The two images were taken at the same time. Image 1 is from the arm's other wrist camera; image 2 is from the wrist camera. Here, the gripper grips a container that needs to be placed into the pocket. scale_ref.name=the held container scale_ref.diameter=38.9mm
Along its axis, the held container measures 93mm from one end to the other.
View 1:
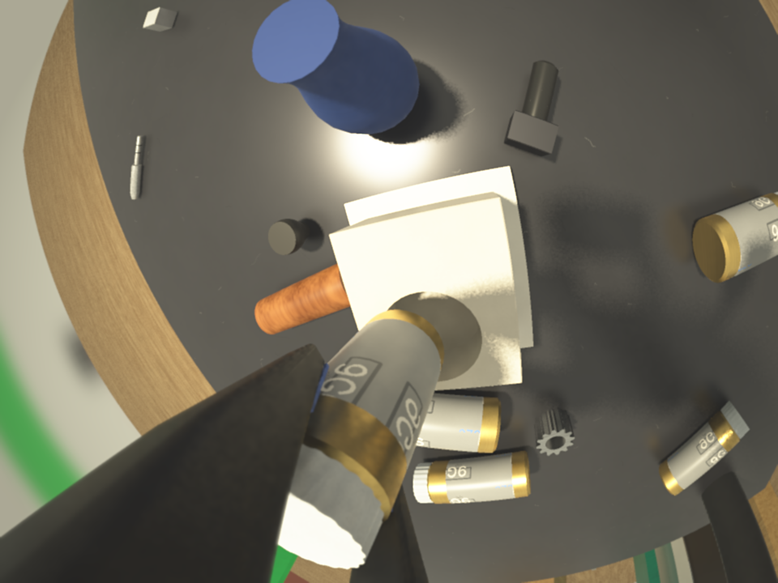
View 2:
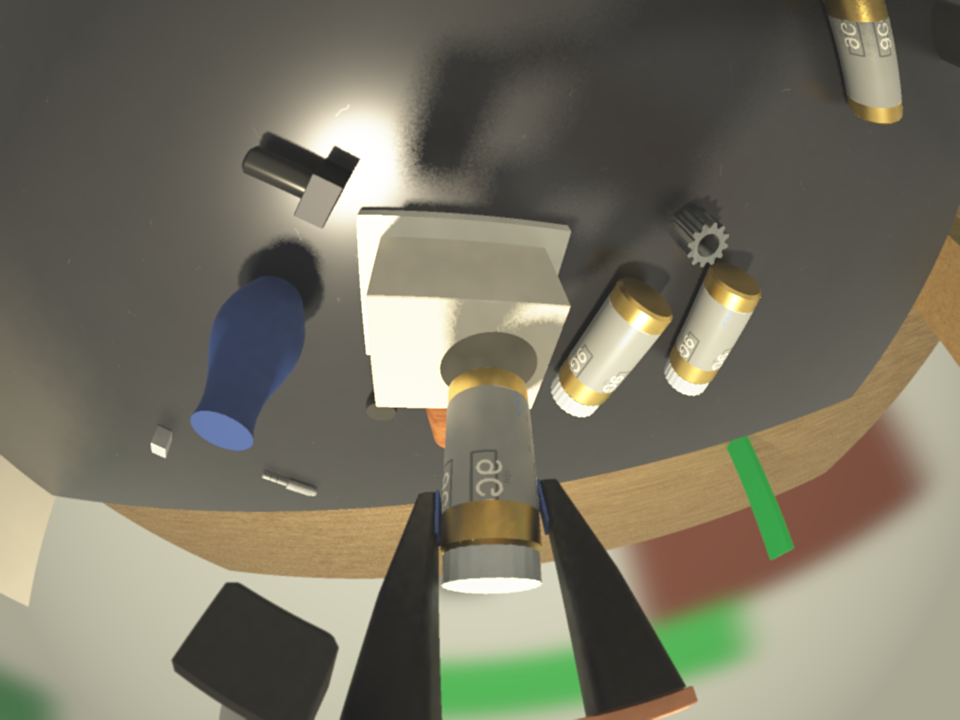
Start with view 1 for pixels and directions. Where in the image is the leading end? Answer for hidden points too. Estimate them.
[402, 348]

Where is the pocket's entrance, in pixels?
[429, 340]

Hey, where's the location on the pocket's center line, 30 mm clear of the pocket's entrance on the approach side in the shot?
[416, 380]

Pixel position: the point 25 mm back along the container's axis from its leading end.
[384, 378]

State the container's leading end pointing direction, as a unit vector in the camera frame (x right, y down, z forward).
[0.31, -0.29, 0.91]

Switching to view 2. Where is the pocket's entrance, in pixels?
[489, 368]

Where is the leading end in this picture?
[487, 390]

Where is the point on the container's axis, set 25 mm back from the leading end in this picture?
[488, 434]

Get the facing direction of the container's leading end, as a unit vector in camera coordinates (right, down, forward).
[0.00, -0.73, 0.68]

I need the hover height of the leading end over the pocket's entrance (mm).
4

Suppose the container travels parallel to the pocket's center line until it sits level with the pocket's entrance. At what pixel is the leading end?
[486, 384]

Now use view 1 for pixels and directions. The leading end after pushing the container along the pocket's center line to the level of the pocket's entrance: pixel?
[404, 344]

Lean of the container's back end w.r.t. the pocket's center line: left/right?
Left

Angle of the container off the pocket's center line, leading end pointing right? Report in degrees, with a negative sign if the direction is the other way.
3

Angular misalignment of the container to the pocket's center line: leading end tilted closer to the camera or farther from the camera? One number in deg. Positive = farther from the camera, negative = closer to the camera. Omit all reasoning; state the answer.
4

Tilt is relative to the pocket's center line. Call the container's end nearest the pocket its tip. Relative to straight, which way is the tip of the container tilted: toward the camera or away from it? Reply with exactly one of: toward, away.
away

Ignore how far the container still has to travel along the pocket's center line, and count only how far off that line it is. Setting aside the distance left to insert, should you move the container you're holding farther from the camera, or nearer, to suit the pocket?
Nearer

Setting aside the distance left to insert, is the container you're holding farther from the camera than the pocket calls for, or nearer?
Farther

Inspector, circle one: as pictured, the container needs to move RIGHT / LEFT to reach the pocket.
Right

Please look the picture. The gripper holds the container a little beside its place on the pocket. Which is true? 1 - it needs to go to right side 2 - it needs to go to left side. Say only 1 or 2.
1

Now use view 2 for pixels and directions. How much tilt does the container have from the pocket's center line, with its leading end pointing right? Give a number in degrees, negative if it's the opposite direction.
5

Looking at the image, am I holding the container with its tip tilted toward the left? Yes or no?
No
